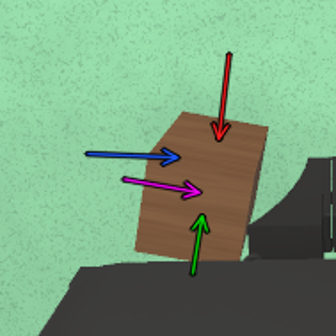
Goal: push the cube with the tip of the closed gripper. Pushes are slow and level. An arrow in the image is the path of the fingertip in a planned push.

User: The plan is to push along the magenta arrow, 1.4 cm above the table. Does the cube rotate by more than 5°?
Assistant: Yes.

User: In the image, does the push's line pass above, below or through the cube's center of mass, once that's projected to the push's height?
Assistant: Below it

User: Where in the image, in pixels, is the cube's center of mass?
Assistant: [207, 183]

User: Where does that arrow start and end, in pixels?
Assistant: From [124, 179] to [199, 192]
